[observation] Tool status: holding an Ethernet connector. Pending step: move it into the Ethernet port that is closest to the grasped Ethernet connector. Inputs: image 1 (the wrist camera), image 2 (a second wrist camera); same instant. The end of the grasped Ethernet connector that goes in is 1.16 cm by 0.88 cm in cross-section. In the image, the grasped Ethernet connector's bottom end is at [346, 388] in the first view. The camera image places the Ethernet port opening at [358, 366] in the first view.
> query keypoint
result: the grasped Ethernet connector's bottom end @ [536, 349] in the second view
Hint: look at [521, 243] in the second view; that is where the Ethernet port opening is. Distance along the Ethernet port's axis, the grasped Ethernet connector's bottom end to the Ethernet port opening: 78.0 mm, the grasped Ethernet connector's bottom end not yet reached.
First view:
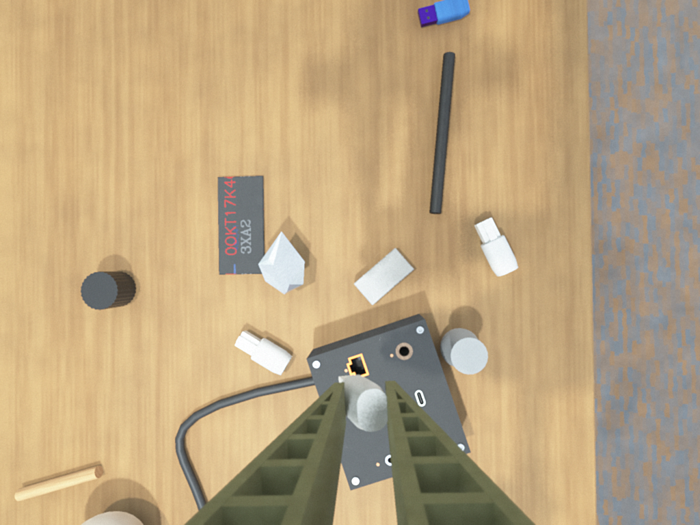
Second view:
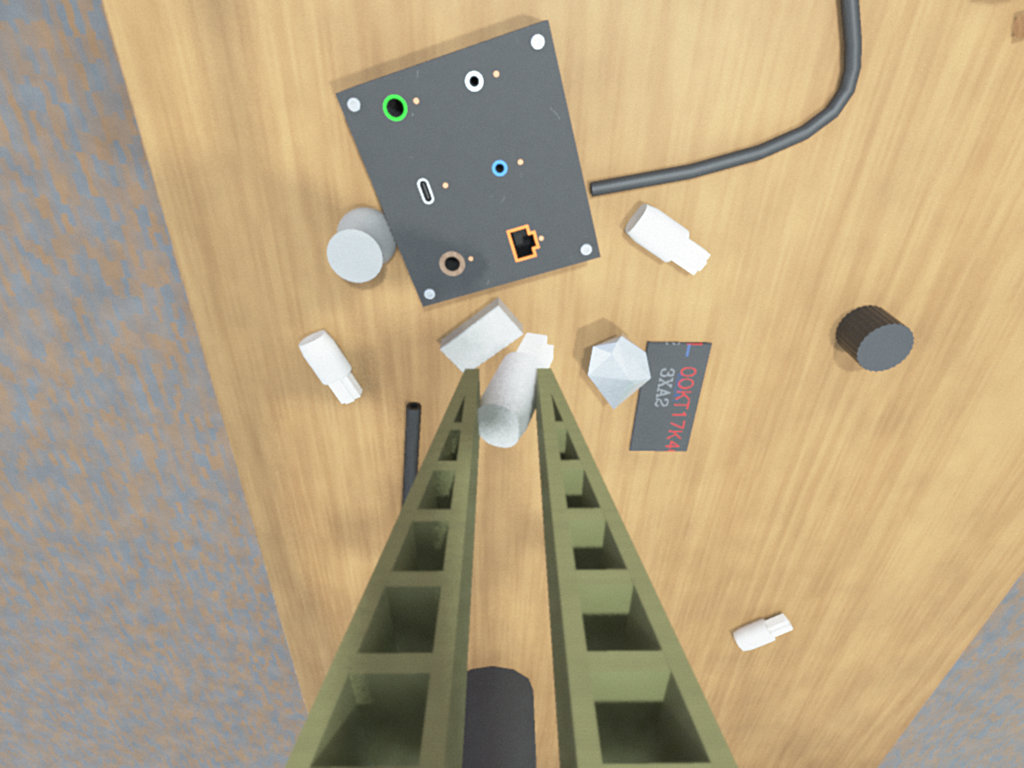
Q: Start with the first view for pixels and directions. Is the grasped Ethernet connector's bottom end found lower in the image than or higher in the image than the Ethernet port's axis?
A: higher
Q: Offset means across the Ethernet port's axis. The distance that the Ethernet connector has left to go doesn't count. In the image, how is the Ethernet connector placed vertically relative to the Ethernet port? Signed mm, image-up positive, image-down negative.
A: +9.4 mm
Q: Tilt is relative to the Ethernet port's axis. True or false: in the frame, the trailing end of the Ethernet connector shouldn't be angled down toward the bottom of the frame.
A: False
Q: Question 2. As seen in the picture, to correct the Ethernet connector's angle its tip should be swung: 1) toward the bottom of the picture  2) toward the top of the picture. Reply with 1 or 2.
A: 2
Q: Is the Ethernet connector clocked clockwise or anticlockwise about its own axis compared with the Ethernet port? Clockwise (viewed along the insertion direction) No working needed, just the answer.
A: clockwise
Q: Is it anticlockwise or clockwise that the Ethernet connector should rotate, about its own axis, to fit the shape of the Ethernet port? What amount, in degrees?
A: 16.3° anticlockwise
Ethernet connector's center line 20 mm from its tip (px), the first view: [357, 397]
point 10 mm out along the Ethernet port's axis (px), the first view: [358, 370]
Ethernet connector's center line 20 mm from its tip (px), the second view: [519, 384]
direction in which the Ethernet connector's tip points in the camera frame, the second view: [0.30, -0.57, 0.76]
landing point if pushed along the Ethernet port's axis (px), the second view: [529, 264]
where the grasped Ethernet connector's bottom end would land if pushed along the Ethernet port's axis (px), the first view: [352, 352]
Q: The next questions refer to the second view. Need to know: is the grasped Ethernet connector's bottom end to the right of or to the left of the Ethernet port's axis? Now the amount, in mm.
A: 2.5 mm right
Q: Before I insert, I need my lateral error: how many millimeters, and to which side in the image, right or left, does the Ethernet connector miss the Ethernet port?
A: 2.5 mm, right
